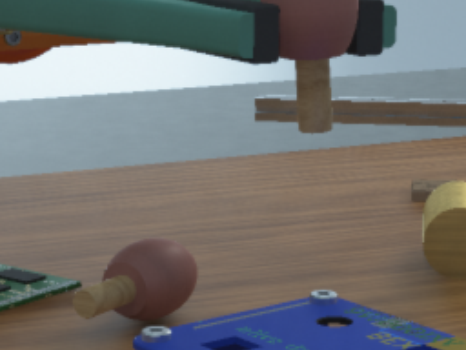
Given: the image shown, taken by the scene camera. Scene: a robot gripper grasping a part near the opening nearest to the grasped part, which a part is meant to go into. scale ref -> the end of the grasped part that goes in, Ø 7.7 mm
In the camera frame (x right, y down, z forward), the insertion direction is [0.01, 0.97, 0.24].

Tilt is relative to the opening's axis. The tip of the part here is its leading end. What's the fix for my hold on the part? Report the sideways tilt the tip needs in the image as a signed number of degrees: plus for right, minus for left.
-3°
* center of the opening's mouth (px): [334, 321]
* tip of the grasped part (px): [315, 129]
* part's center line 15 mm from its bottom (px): [312, 63]
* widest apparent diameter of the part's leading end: 34 px
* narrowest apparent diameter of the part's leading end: 7 px
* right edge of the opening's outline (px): [351, 321]
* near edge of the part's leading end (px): [315, 133]
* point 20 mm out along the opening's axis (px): [335, 236]
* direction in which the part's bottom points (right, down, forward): [0.06, 0.96, 0.27]
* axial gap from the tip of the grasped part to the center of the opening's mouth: 0.0442 m
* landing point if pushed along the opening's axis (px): [315, 319]
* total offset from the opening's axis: 0.0046 m
